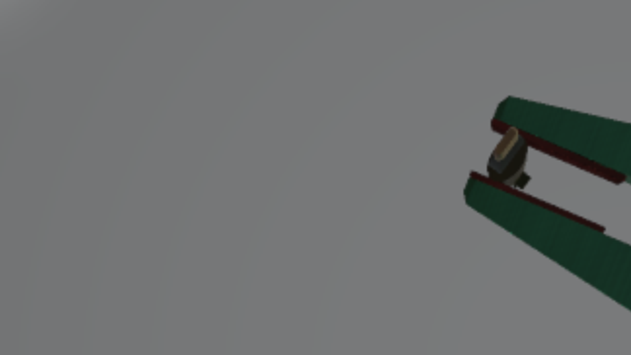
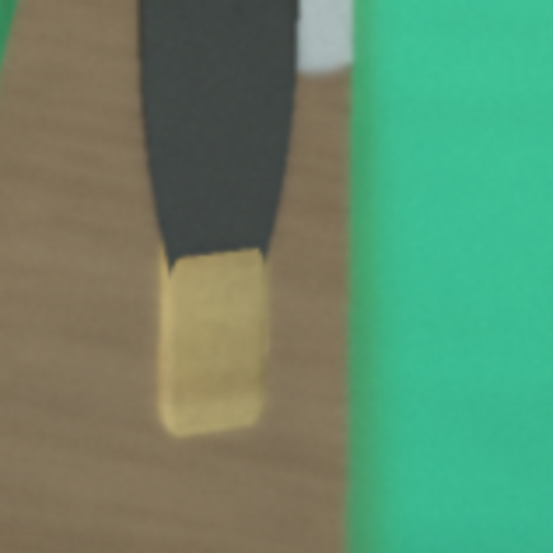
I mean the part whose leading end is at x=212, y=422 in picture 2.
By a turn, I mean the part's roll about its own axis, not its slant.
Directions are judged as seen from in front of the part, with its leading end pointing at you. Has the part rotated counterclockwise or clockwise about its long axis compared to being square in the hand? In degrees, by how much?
Clockwise, 15°
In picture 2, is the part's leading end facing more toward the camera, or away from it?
Away
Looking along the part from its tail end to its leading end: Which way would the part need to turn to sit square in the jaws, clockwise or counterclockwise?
Clockwise
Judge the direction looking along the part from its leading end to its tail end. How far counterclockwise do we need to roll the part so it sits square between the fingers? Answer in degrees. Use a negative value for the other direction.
15
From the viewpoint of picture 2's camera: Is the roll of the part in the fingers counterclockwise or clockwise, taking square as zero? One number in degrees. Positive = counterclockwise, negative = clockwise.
15
